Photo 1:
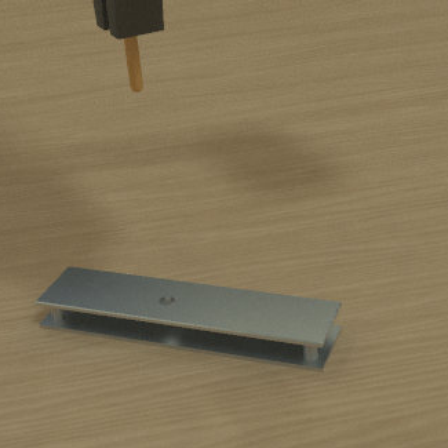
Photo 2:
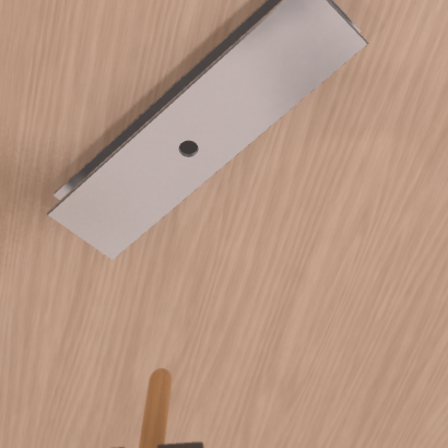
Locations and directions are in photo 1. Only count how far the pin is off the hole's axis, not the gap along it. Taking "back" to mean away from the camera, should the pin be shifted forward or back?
forward
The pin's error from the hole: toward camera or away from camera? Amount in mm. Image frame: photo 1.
Away from camera, 2.8 mm.
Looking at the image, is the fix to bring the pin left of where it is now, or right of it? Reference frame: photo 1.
The fix is to bring it right.
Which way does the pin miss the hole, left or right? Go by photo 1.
left
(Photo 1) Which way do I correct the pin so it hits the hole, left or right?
right
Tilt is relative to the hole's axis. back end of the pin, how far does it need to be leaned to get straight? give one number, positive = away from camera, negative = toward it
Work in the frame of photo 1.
-3.3°
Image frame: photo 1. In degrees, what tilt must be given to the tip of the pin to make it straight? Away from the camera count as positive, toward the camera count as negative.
+3.3°
